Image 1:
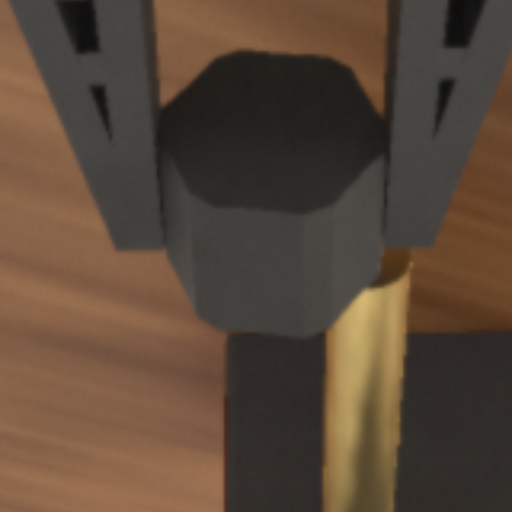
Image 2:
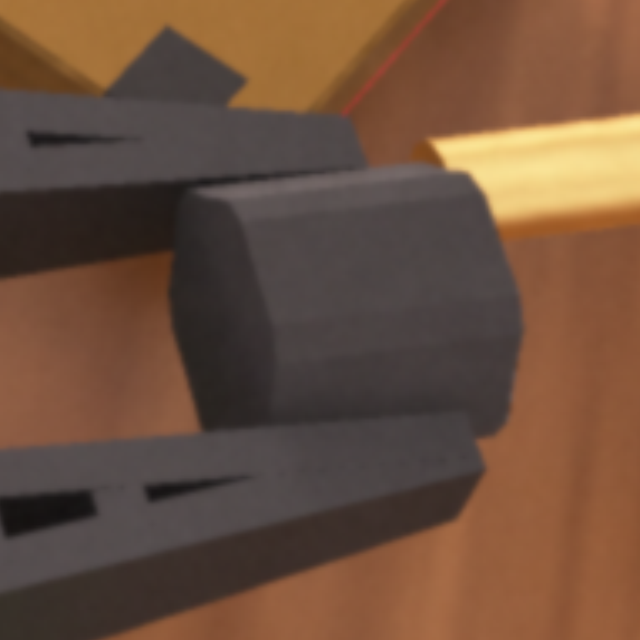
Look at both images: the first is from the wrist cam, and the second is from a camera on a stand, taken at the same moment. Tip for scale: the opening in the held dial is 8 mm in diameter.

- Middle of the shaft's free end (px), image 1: (369, 256)

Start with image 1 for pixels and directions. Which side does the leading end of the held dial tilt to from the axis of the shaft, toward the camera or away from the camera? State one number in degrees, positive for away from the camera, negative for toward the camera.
0
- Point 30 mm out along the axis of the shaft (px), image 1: (379, 22)
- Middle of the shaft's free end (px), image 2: (431, 194)
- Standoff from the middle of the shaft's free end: 1.2 mm
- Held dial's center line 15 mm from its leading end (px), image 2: (253, 322)

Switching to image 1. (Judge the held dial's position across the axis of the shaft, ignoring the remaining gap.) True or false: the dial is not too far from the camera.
True

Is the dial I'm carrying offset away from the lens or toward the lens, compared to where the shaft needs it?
It's offset toward the lens.
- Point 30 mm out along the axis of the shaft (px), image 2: (21, 245)
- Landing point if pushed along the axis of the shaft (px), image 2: (478, 294)
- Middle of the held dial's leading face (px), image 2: (461, 297)

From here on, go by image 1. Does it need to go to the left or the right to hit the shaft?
right
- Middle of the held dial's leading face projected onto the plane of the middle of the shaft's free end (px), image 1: (273, 265)
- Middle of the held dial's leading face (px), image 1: (273, 256)
